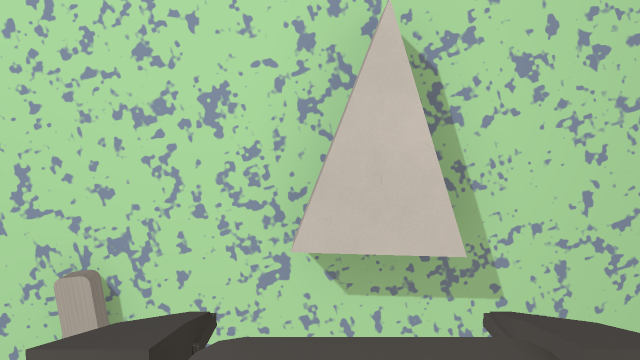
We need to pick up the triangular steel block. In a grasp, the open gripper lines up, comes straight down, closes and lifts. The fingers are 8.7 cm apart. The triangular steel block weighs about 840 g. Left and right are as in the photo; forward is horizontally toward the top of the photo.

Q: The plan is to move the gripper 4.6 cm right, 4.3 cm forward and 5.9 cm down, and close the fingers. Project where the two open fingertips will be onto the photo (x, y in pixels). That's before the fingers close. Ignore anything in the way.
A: (347, 172) and (540, 172)

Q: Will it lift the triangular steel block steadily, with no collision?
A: No.

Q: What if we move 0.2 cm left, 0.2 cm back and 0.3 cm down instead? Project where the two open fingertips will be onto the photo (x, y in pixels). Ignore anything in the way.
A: (213, 319) and (472, 319)

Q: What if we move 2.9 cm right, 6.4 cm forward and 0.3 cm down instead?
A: (306, 122) and (578, 122)

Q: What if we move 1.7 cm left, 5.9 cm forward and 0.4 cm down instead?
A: (164, 137) and (433, 137)

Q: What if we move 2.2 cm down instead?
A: (230, 294) and (461, 294)

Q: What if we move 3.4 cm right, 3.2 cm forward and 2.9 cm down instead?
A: (321, 209) and (546, 209)
